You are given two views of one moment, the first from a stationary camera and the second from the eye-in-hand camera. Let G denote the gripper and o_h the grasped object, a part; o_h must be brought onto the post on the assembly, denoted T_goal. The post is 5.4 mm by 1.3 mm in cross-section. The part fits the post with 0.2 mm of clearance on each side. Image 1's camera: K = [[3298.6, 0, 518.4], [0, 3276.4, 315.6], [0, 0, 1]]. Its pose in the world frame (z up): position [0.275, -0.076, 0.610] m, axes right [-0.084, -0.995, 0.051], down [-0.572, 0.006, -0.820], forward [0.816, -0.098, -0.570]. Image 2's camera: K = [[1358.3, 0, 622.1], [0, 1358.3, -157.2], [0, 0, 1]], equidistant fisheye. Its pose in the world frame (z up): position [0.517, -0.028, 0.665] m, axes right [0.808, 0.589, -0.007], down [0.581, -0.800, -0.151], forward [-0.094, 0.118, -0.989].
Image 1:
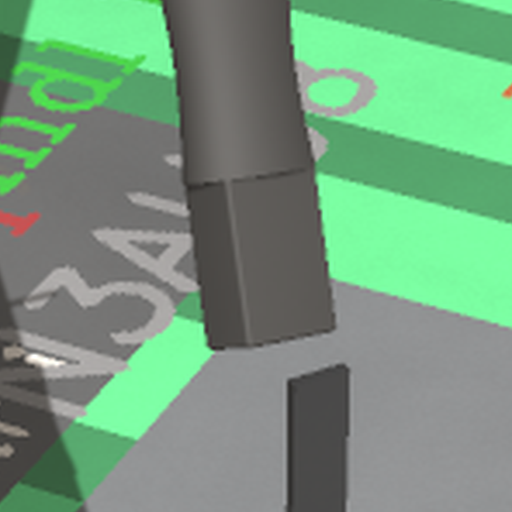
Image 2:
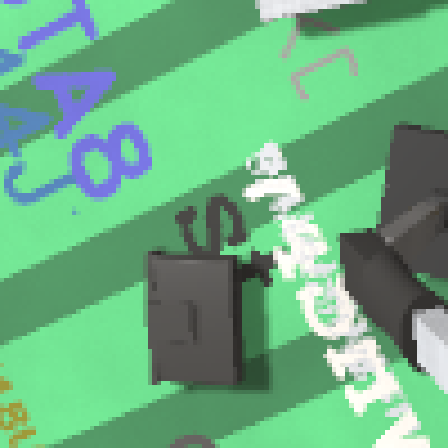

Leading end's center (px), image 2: (357, 259)
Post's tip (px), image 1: (319, 374)

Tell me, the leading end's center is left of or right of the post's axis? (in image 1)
Left
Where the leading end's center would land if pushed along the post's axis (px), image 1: (272, 385)
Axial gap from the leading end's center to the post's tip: 4.6 mm
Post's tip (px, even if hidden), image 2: (356, 279)
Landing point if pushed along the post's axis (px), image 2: (363, 254)
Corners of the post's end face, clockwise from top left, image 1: (287, 379), (343, 362), (350, 370), (295, 387)

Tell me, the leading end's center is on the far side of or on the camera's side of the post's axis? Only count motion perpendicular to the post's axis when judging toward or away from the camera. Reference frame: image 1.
Camera's side
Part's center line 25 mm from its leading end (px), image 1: (232, 47)
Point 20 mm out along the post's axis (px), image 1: (323, 178)
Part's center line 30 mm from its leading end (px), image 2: (423, 329)

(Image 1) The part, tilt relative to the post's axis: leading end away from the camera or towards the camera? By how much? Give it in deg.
Towards, 30°

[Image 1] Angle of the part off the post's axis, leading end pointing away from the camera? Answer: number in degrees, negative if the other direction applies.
-30
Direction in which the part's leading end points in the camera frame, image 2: [-0.48, -0.06, 0.88]

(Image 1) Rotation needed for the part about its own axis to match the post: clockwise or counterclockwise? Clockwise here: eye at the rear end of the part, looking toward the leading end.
Clockwise

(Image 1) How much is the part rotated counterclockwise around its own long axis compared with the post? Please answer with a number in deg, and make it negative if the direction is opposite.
14
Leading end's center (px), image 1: (272, 340)

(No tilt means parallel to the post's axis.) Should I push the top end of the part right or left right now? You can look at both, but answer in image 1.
Right

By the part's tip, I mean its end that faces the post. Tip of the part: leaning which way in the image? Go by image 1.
Right
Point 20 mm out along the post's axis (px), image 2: (330, 300)

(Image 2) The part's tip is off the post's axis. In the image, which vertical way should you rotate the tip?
Down

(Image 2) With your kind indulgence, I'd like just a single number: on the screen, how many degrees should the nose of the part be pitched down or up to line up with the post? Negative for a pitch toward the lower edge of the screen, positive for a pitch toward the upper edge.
-11°
